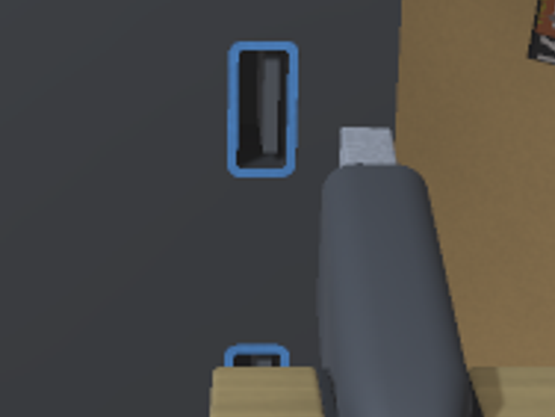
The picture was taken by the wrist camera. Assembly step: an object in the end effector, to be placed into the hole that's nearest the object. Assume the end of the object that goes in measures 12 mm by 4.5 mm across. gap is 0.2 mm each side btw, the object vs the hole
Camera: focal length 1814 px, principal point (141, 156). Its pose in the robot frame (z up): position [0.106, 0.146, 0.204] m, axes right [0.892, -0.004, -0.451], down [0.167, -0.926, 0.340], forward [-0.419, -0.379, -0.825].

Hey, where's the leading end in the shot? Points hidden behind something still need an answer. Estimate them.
(363, 187)
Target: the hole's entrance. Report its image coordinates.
(262, 110)
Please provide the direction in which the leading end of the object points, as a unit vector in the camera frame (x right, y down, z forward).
[0.05, -0.41, 0.91]
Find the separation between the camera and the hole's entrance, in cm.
17.8 cm
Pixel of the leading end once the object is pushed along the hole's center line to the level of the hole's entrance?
(347, 132)
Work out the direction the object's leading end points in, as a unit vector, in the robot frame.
[-0.40, 0.03, -0.91]
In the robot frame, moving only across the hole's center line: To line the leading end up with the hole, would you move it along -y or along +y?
+y
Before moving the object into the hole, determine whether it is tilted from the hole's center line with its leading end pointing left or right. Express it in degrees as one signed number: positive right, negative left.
3
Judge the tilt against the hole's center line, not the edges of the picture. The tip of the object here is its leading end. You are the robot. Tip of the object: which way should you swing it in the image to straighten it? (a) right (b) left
b
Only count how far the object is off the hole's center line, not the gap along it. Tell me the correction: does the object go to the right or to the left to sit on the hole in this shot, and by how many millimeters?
To the left, 7.6 millimeters
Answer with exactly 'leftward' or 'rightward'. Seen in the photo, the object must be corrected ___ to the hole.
leftward
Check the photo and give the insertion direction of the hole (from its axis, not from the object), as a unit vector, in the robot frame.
[-0.45, 0.00, -0.89]
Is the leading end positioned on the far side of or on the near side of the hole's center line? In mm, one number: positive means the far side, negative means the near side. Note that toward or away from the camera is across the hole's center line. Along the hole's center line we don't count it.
4.3
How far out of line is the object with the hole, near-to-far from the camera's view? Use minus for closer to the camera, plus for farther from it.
+4.3 mm
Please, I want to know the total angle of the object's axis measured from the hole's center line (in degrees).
3 deg
